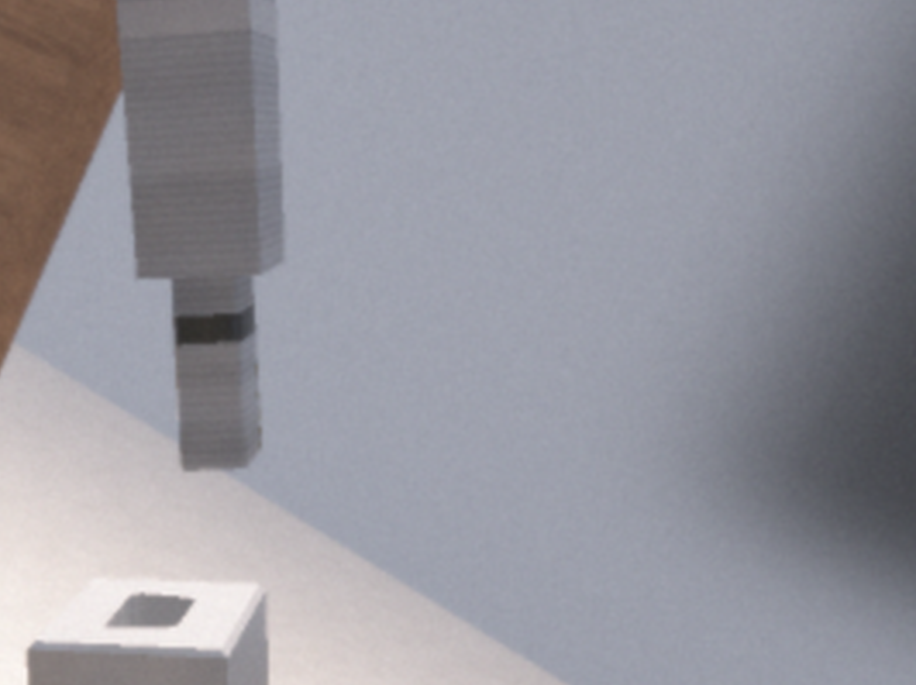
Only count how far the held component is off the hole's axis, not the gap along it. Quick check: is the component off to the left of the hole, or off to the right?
It's off to the right.
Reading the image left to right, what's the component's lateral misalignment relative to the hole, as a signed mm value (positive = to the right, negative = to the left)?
+4.5 mm
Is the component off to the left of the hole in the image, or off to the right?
It's off to the right.
